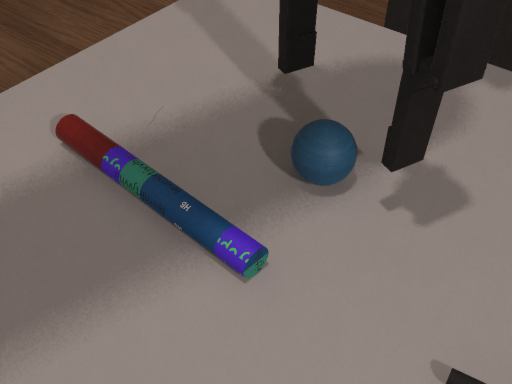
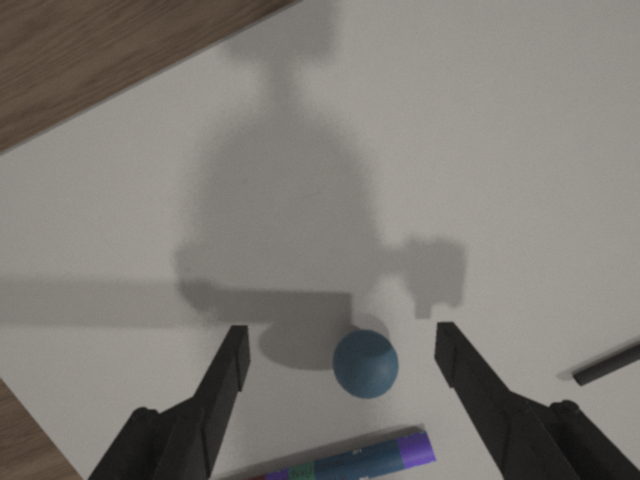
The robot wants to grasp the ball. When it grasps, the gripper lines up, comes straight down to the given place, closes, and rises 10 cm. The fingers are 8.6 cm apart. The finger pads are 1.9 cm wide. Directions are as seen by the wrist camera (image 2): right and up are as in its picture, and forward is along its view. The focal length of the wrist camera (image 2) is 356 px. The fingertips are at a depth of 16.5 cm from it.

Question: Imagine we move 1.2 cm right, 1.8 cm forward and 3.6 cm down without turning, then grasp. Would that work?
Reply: No

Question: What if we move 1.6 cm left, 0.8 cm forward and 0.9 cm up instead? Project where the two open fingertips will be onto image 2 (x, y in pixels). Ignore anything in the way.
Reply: (220, 319) and (397, 316)

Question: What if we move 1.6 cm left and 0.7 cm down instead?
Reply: (215, 358) and (401, 355)

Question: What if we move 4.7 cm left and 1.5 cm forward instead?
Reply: (161, 334) and (332, 332)

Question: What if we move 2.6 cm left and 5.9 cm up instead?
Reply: (192, 216) and (378, 213)
